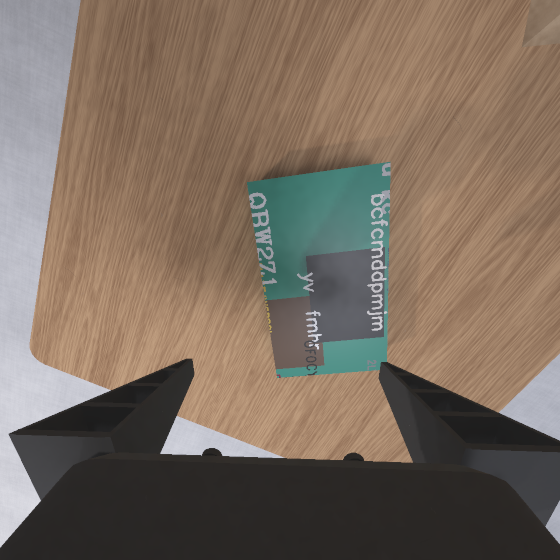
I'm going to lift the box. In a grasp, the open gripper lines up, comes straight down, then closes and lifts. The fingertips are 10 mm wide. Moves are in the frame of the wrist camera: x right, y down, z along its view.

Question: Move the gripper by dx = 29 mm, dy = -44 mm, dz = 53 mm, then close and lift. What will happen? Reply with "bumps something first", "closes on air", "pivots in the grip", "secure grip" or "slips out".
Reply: secure grip

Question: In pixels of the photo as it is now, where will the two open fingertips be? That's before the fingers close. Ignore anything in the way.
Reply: (260, 281) and (385, 281)

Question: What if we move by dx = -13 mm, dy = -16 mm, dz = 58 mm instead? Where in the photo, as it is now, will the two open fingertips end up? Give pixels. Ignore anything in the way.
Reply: (207, 315) and (328, 316)

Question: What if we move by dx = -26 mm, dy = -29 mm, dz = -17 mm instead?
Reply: (116, 316) and (335, 318)

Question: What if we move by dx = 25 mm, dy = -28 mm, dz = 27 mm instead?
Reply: (250, 305) and (400, 307)

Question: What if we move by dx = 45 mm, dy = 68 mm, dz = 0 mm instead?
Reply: (281, 499) and (470, 507)
